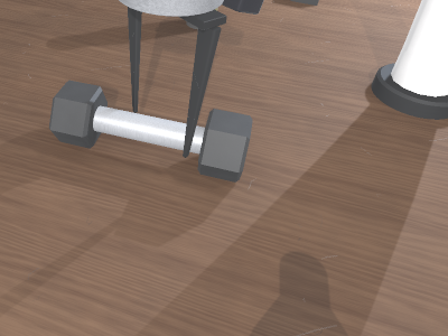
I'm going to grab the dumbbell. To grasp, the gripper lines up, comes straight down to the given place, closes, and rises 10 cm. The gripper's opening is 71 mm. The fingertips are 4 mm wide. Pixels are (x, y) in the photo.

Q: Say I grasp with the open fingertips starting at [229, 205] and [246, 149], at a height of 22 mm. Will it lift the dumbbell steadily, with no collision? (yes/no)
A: no
